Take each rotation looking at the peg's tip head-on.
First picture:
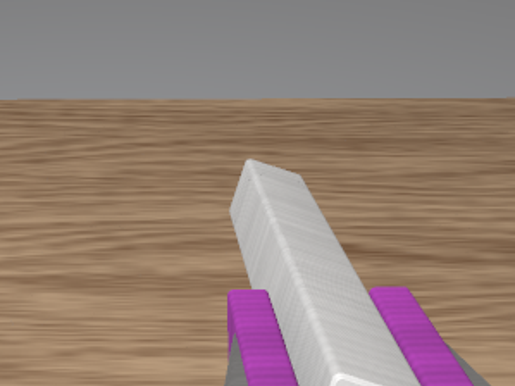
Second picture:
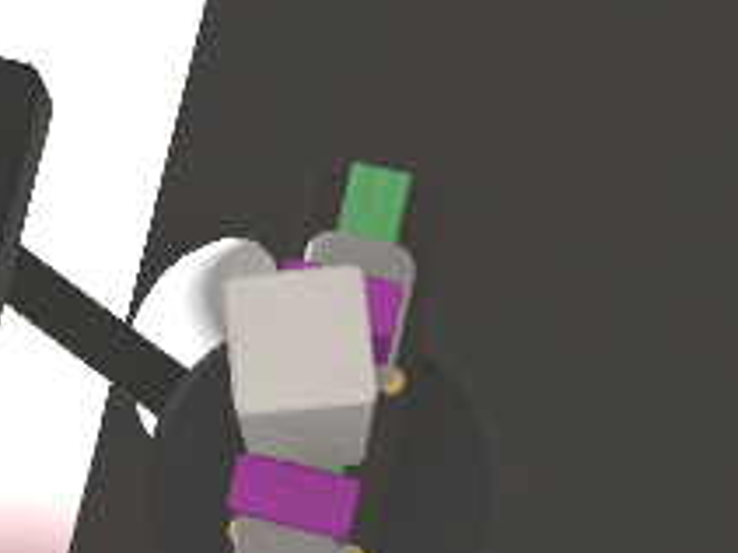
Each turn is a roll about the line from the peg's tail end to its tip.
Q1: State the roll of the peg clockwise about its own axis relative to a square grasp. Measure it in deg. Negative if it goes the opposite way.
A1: -18.8
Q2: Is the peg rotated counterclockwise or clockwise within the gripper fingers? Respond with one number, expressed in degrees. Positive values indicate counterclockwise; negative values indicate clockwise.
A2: 18.8
